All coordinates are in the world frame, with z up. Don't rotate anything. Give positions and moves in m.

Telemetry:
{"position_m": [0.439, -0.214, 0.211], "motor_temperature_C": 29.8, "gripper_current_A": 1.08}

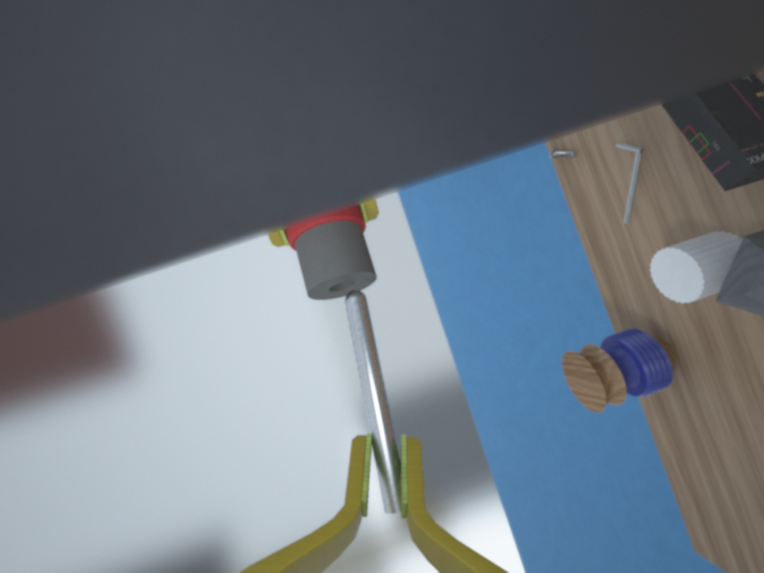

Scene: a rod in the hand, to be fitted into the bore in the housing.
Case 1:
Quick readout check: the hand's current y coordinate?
-0.214

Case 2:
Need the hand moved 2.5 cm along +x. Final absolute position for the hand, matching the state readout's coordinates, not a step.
[0.464, -0.214, 0.211]

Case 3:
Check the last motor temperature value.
29.8 C
